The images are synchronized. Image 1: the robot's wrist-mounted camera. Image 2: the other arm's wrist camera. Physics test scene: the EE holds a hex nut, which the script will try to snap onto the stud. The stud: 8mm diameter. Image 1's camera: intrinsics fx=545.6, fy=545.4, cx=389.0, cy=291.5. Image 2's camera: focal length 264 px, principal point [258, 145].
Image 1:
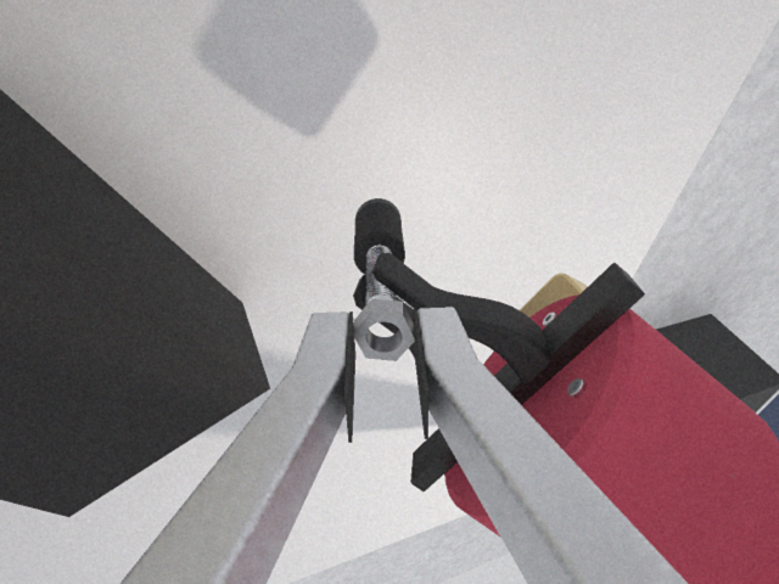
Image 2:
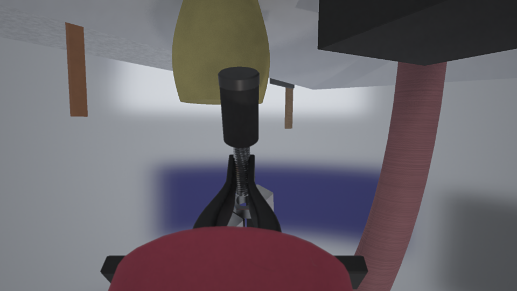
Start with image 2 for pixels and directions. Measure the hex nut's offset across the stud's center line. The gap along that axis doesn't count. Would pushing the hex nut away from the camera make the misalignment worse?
No

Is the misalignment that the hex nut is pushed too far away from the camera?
No

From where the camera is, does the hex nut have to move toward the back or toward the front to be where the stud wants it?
back
